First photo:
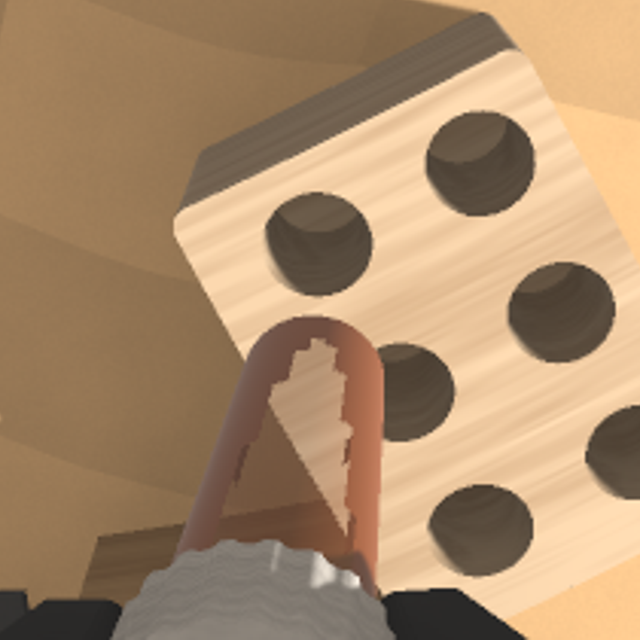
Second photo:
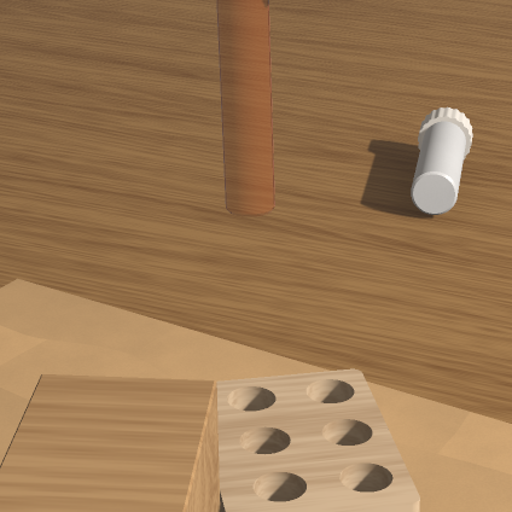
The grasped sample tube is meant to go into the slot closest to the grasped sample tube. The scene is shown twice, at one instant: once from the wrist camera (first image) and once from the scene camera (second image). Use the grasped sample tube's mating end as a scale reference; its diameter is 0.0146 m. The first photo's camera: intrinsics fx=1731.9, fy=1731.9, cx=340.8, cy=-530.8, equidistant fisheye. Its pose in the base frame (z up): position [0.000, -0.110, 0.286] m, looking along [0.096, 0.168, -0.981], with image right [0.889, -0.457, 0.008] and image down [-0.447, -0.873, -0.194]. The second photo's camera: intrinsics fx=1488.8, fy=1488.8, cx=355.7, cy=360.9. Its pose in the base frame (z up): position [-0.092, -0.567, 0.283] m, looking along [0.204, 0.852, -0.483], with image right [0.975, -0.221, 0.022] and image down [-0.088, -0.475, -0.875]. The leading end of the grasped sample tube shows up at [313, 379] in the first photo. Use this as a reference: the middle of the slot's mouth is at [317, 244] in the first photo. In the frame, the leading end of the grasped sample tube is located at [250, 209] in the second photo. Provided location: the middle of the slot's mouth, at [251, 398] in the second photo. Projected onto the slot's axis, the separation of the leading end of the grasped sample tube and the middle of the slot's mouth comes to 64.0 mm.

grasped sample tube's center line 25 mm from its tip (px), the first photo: [299, 450]
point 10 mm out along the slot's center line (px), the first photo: [316, 263]
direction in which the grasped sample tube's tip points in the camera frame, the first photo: [0.03, 0.25, 0.97]
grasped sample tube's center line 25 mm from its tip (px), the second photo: [247, 127]
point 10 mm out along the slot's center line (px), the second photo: [251, 371]
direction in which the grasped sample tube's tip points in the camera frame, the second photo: [0.00, 0.91, 0.42]
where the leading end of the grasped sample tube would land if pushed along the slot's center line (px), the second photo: [253, 396]
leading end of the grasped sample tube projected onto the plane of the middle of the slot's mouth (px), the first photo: [317, 234]
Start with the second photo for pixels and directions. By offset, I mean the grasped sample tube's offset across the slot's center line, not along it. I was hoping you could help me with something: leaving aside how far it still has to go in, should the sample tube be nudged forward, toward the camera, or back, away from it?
forward
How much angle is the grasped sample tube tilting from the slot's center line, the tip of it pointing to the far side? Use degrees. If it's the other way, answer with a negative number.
-4
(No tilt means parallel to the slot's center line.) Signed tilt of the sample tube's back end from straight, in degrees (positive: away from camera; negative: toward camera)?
+4°
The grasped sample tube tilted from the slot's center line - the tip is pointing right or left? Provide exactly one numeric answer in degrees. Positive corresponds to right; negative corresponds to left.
+1
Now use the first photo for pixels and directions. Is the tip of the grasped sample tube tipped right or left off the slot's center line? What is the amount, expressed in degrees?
2 degrees right
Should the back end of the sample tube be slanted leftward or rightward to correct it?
It should be slanted rightward.
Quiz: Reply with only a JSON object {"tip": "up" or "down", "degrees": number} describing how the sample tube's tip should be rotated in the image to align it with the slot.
{"tip": "up", "degrees": 3}
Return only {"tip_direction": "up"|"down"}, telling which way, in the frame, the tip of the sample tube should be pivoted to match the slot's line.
{"tip_direction": "up"}
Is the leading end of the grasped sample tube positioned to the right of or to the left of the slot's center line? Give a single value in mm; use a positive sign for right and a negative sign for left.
0.0
